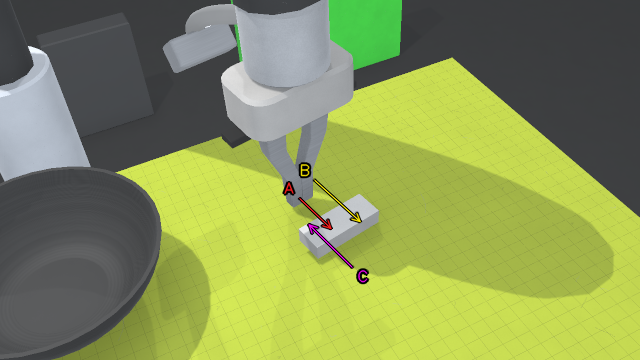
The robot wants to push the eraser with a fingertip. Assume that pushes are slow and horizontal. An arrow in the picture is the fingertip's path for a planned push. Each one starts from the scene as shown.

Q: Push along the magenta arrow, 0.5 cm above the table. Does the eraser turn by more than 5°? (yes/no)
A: yes

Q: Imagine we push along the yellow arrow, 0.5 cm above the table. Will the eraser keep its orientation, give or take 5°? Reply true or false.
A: false

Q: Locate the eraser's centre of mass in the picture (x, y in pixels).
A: (339, 225)
